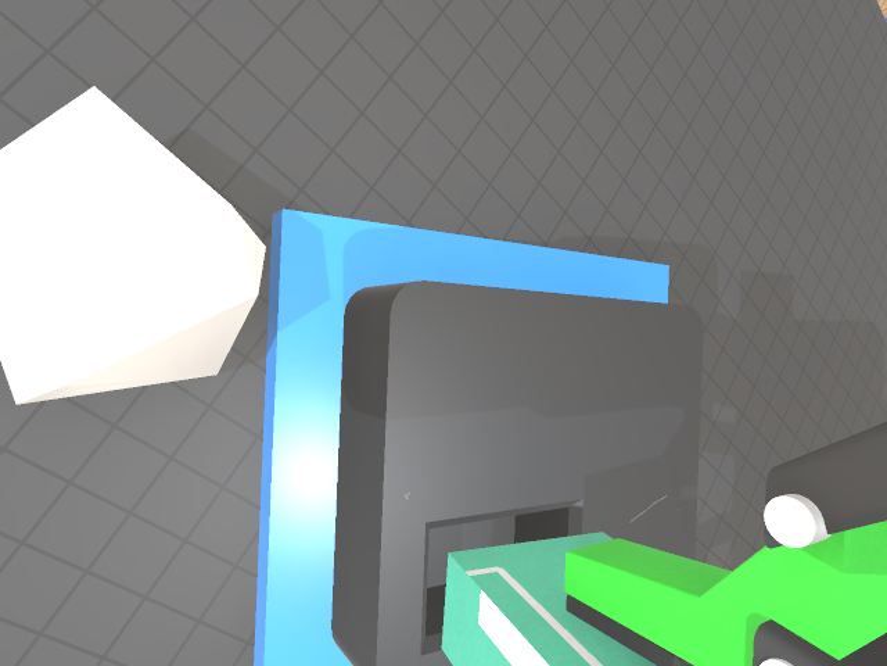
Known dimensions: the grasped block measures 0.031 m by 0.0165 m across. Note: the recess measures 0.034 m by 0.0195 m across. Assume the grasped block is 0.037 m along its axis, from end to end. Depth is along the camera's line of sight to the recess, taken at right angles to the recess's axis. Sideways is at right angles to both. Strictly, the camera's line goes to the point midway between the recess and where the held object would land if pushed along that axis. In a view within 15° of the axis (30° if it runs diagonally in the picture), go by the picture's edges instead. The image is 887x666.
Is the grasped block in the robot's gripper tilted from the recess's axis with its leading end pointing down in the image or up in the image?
Up
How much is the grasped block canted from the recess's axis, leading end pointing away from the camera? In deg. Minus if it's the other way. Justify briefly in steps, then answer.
Leading end at (525, 586)
20 mm back along its center line: (597, 655)
If it were straight, that would be at (612, 638)
The difference has a component of 5.5 px towards the camera
At about 4.6 px/mm, that's 5.5 / 4.6 = 1.2 mm
Its tail end leans asin(1.2 / 20) = 3° that way, so its leading end points away from the camera
=> 3
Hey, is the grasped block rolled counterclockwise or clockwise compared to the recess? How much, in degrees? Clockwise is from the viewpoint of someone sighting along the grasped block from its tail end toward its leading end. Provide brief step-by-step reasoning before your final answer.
Across its leading end, its midline runs from (521, 630) to (528, 540)
Matched to the recess, that would run from (520, 630) to (529, 540)
So it's rolled about 1° counterclockwise
=> Counterclockwise, 1 degree
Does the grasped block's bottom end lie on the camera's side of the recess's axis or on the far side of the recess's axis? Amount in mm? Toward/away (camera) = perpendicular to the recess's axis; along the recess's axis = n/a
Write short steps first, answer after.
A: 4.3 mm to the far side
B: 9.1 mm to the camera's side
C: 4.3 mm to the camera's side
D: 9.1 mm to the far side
Leading end at (525, 586), recess at (508, 570)
Gap along the axis ≈ 9.8 mm
Pushed straight in, it lands at (492, 566)
Its miss has a component of 17.1 px towards the camera
Scale that way ≈ 4.0 px/mm
Offset = 17.1 / 4.0 = 4.3 mm
=> C
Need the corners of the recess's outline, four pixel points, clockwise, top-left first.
(435, 532), (575, 509), (572, 603), (430, 642)
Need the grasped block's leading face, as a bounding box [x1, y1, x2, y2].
[440, 531, 601, 647]
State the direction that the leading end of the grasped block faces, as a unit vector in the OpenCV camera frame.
[-0.40, -0.11, 0.91]
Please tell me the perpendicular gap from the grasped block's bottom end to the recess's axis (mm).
4.4 mm
